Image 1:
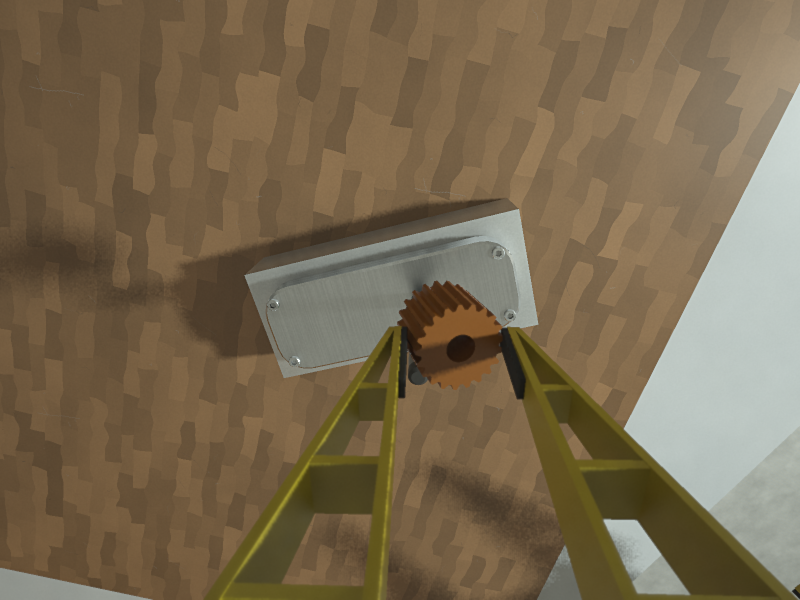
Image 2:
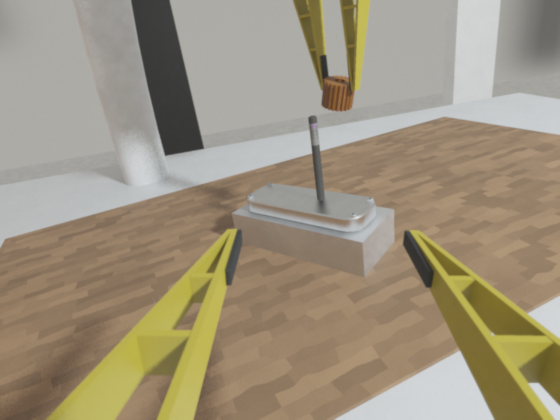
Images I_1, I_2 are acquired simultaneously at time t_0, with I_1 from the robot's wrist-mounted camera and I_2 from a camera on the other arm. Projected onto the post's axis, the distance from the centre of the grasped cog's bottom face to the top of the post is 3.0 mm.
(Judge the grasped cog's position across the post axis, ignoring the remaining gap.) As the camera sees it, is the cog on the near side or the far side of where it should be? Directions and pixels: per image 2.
the far side
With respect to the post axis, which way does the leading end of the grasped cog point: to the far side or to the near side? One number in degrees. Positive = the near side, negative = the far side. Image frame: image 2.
-12
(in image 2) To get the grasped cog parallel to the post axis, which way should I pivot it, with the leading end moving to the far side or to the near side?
near side
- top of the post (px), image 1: x=418, y=377
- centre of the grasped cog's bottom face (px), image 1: x=437, y=319
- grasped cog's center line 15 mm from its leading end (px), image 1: x=458, y=345
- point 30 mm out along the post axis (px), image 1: x=418, y=449
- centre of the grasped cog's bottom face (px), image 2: x=336, y=105
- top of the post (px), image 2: x=312, y=116
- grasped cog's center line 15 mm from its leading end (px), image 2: x=339, y=83
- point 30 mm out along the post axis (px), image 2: x=307, y=68
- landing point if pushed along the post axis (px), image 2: x=336, y=110
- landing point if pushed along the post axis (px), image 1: x=436, y=315
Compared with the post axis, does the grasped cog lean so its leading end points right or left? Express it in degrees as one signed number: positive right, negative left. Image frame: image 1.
-16
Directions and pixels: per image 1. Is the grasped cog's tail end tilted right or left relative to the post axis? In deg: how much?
right, 16°
